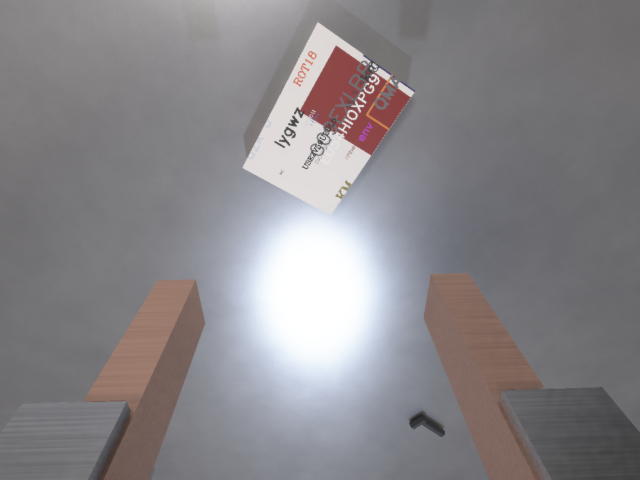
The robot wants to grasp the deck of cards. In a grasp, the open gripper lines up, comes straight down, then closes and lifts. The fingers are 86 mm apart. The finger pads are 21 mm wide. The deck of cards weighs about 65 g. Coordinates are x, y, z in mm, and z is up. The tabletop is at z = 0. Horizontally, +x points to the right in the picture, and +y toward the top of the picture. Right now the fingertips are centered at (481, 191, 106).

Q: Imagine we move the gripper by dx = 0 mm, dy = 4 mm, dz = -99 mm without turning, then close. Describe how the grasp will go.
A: It slips out as the fingers close.

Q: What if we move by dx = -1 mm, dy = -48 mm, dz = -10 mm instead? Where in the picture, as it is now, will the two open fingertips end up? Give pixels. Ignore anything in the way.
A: (222, 368) and (404, 362)

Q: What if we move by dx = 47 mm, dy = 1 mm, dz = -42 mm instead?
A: (321, 241) and (498, 237)
